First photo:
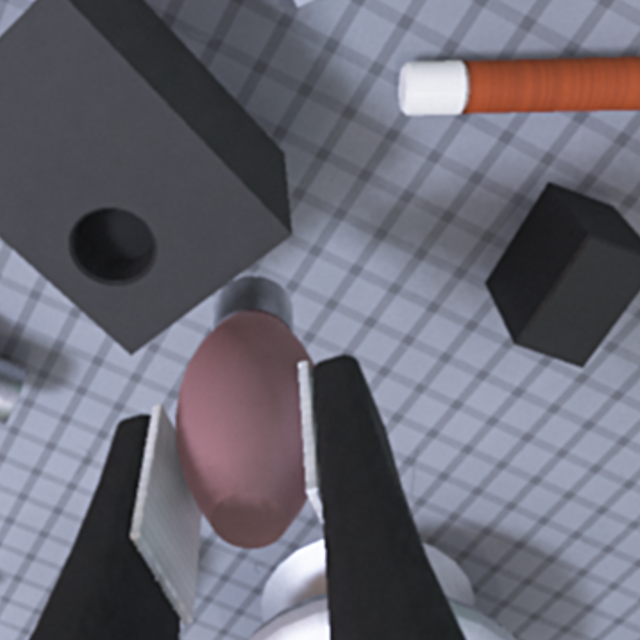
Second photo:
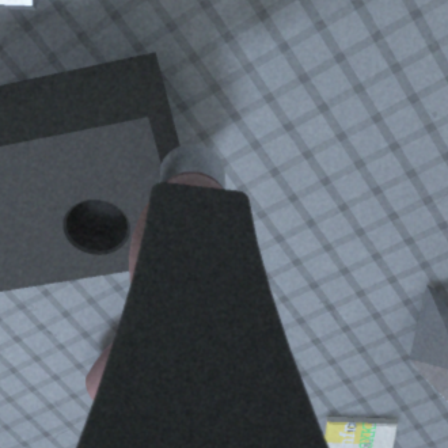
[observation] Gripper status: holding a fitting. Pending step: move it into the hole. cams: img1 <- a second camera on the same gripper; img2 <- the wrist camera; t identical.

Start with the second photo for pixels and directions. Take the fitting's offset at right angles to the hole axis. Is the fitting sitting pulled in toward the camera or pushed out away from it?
Pulled in toward the camera, 19.2 mm.

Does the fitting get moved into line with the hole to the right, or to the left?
left

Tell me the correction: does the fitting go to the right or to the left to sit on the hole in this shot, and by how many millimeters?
To the left, 20.8 millimeters

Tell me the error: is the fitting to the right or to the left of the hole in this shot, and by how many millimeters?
To the right, 20.8 millimeters
